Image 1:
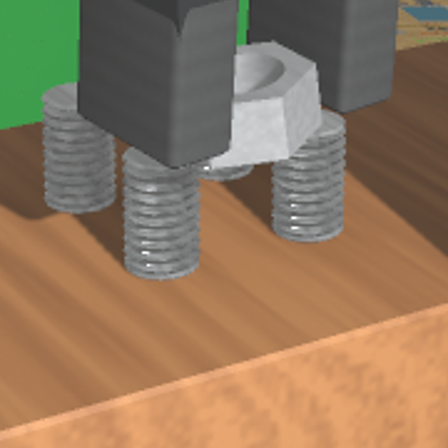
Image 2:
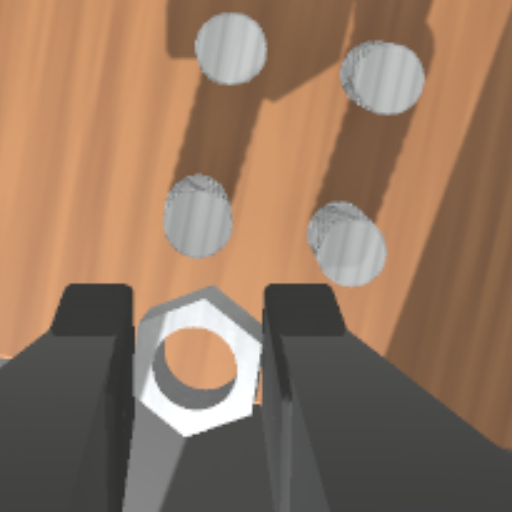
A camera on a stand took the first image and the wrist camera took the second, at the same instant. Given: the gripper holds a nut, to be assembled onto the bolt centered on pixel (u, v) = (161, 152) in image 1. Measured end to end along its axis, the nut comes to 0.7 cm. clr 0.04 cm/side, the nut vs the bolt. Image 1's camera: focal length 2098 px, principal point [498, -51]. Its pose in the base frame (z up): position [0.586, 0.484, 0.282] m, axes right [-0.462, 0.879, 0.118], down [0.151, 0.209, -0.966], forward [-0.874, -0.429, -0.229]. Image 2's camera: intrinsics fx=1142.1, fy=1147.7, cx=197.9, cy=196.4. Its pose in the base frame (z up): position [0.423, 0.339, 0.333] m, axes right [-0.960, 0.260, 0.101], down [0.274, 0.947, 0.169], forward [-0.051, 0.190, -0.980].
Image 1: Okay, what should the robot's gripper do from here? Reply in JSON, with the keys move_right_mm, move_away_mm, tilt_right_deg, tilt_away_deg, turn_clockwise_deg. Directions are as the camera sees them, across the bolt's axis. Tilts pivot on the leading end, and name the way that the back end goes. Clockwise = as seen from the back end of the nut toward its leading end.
{"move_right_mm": -8.5, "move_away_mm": 9.5, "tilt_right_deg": 7, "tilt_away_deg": 5, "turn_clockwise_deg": 0}

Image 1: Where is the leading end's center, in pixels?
[247, 135]

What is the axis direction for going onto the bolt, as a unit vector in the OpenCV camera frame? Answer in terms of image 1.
[-0.04, 0.96, 0.29]

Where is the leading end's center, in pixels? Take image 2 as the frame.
[204, 350]

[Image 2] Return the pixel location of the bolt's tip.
[198, 224]

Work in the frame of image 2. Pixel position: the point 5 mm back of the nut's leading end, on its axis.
[197, 363]

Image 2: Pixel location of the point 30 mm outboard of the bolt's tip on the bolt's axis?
[199, 286]

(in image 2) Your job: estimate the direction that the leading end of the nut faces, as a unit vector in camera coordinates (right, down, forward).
[0.15, -0.14, 0.98]

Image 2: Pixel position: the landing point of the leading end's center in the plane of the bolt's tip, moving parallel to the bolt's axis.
[203, 336]

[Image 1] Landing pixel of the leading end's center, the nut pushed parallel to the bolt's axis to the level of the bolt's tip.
[247, 188]
